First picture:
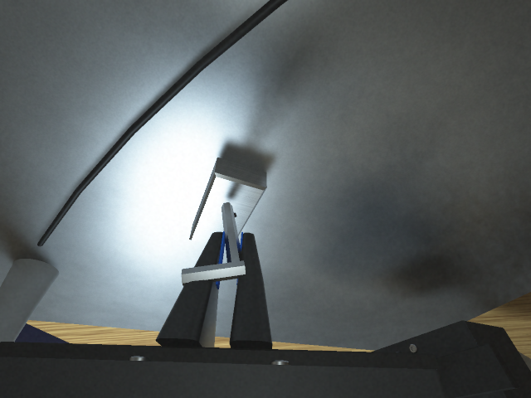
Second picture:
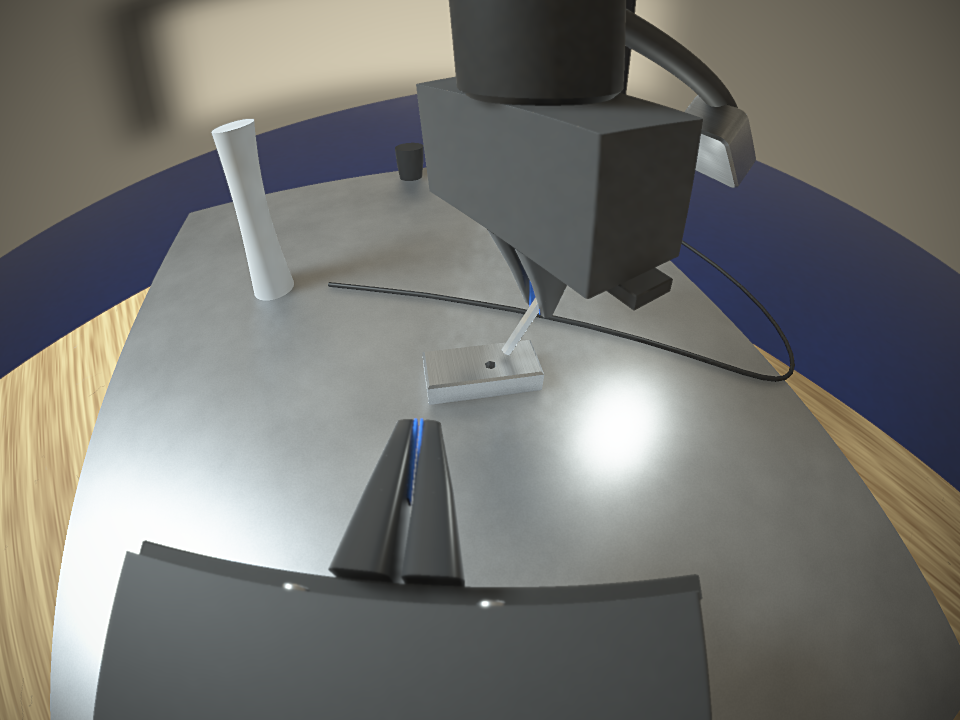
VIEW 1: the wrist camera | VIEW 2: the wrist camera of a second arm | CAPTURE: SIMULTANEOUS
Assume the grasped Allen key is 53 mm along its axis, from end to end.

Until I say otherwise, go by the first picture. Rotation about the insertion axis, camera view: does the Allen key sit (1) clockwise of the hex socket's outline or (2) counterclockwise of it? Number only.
2
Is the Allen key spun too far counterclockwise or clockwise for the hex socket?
Counterclockwise
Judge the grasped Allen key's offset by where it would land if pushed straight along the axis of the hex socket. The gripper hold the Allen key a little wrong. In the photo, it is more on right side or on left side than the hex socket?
Left side
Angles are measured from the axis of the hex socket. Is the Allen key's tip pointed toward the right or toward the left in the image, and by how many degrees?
Toward the left, 6.9°
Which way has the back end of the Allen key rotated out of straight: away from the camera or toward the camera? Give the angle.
Toward the camera, 24.1°
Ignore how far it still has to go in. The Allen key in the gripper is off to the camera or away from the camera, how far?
To the camera, 9.6 mm.
